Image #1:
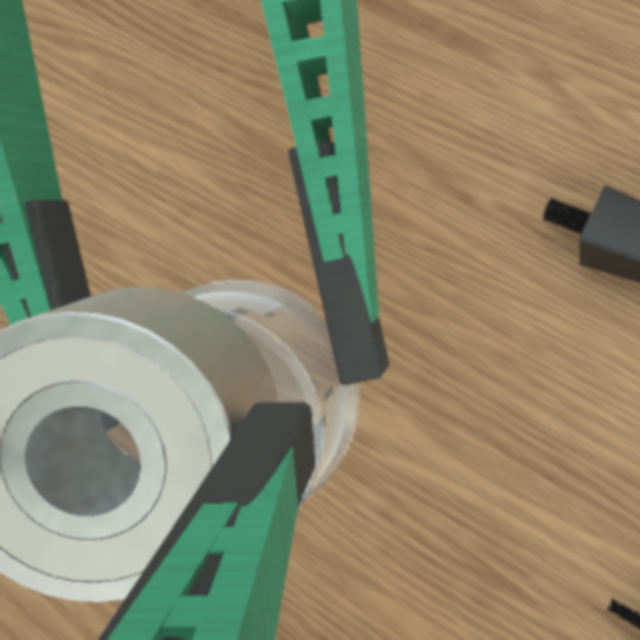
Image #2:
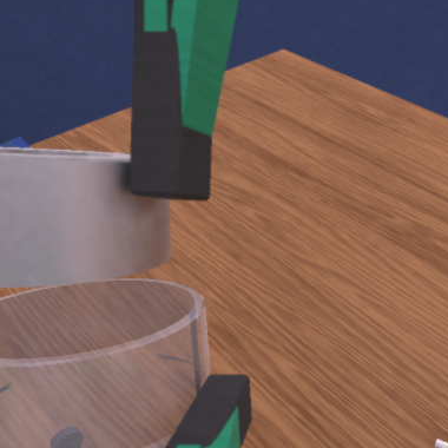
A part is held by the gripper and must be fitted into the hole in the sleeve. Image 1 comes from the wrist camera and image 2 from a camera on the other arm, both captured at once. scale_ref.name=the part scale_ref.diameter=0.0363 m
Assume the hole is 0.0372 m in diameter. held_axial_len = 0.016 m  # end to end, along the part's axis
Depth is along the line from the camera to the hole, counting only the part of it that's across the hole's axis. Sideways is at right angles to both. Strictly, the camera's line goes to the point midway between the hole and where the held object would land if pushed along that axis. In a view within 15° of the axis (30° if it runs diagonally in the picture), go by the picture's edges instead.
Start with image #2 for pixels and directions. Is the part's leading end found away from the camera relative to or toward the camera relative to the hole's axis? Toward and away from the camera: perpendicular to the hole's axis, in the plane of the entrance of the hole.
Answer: Toward

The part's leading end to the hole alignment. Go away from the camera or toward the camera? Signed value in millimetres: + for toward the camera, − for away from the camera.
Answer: -5.4

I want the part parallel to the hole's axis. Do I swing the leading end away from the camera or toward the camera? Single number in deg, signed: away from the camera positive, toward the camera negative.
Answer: 1.4

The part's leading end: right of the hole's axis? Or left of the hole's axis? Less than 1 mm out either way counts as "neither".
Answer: Left

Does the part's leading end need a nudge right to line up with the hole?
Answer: Yes

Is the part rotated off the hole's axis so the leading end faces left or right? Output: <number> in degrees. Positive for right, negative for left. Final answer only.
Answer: -4.2

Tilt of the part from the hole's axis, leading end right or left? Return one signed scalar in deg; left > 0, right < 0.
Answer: 4.2
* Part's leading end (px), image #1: x=150, y=414
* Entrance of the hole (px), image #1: x=190, y=435
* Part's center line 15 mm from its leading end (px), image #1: x=88, y=458
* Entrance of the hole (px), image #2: x=81, y=312
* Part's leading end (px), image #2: x=45, y=257
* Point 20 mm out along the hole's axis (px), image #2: x=65, y=196
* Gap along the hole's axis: 11.4 mm
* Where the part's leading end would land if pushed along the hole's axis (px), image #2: x=56, y=326
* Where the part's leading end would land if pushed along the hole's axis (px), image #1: x=184, y=393
